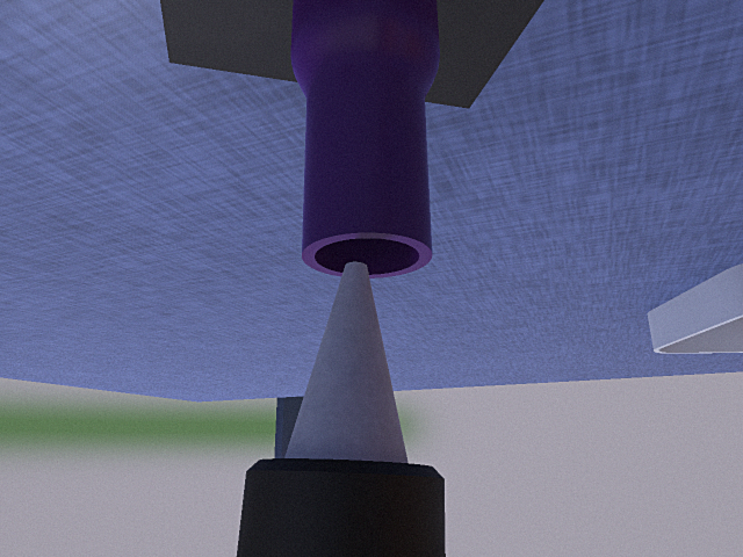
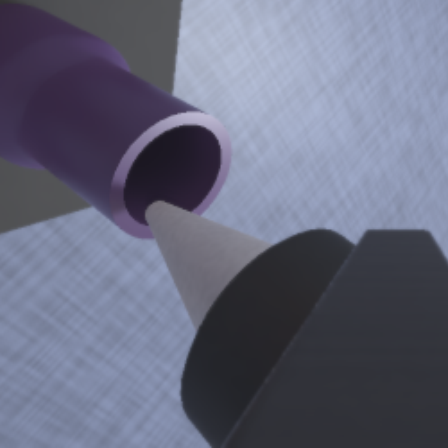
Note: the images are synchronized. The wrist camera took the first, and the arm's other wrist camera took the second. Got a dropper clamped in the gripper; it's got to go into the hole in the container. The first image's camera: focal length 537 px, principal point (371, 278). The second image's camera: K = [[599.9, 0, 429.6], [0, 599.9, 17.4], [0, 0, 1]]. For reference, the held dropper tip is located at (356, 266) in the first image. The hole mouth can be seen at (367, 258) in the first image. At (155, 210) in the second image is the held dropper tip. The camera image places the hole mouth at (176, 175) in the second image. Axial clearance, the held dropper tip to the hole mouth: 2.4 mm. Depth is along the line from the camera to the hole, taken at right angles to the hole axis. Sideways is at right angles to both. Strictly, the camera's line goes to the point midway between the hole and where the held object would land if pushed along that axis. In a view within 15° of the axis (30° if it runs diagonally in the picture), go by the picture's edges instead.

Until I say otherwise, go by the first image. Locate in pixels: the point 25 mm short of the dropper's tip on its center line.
(343, 521)
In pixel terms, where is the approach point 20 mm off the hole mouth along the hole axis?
(368, 437)
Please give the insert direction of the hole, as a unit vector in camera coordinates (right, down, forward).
[-0.01, -0.95, 0.31]
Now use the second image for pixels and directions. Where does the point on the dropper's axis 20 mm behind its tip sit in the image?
(270, 318)
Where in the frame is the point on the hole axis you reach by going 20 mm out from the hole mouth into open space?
(295, 253)
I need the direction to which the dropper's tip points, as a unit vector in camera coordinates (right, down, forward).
[-0.77, -0.29, 0.57]
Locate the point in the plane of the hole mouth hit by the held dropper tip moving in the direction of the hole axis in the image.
(143, 201)
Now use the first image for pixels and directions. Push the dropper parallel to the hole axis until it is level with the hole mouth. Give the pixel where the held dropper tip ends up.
(356, 245)
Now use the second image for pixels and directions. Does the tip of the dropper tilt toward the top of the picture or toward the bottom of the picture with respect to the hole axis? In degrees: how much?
up, 4 degrees
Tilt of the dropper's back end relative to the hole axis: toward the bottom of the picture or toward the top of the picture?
down
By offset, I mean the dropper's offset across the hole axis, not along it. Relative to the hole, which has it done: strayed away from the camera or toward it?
toward
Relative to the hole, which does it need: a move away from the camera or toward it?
away
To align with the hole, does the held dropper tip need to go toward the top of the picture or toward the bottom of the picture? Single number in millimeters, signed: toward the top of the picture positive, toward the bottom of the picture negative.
4.1
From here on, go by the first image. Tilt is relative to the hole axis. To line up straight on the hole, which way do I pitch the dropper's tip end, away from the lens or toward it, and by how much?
Toward the lens, 3°
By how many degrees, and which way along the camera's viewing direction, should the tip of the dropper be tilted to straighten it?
3° toward the camera
